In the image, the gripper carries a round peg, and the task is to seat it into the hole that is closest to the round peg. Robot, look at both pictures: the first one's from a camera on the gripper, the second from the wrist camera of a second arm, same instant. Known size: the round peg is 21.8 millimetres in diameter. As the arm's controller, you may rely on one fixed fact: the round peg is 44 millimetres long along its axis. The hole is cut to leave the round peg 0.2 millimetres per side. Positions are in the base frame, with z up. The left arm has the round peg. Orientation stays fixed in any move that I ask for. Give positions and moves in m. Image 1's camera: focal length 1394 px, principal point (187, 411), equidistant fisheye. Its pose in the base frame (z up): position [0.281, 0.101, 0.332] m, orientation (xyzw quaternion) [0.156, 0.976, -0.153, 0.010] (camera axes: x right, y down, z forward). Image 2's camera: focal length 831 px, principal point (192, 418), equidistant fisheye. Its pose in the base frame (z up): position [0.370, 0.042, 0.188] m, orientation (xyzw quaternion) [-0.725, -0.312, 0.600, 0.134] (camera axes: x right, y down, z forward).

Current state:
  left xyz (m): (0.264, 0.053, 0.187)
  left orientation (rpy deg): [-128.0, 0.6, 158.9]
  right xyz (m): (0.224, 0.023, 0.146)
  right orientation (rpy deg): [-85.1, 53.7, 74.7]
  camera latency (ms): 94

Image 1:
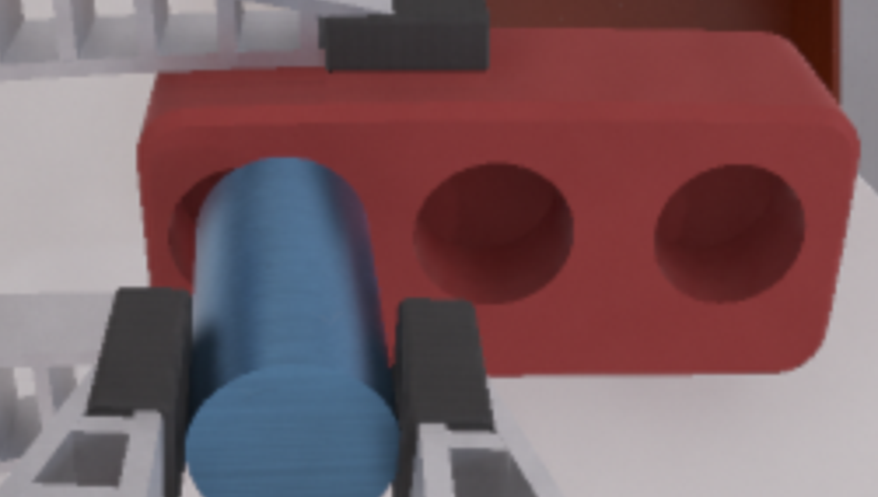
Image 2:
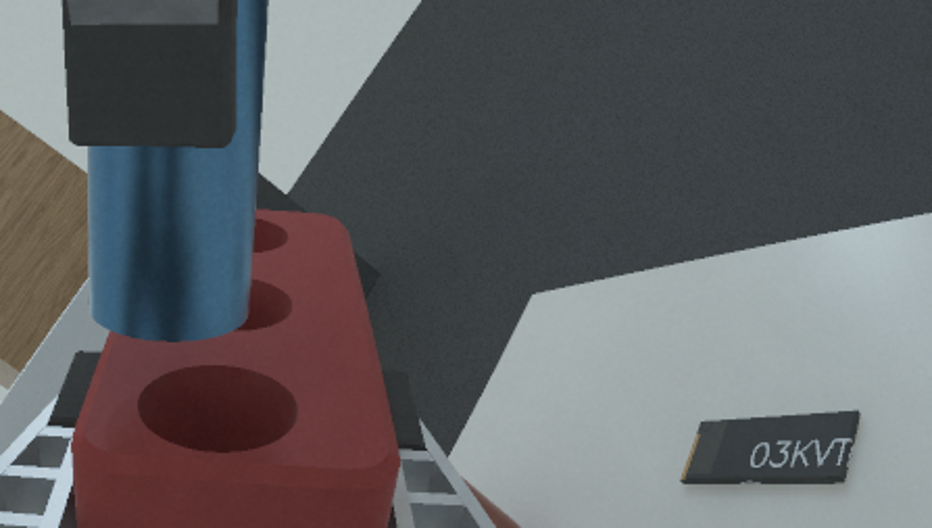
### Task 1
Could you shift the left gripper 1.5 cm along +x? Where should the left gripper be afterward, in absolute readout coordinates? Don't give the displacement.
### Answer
(0.279, 0.053, 0.187)
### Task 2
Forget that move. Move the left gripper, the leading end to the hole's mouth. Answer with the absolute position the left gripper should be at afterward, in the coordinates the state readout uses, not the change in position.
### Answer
(0.267, 0.047, 0.174)
